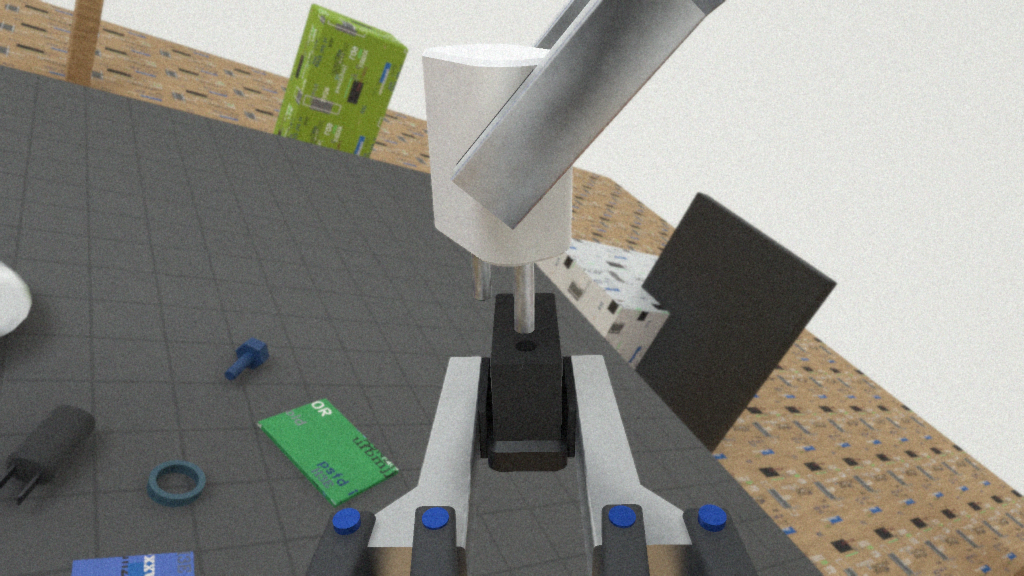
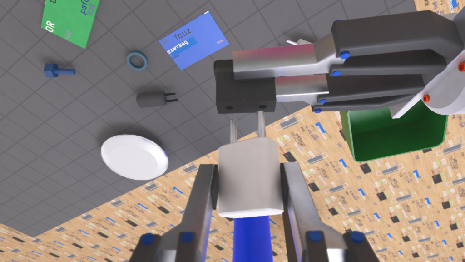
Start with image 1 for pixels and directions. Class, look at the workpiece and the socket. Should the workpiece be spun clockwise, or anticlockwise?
clockwise

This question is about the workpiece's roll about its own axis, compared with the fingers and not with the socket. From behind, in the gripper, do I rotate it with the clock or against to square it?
with

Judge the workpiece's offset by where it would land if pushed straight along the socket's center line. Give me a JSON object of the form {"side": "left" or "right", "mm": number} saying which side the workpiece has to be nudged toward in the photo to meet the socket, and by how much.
{"side": "right", "mm": 5.2}
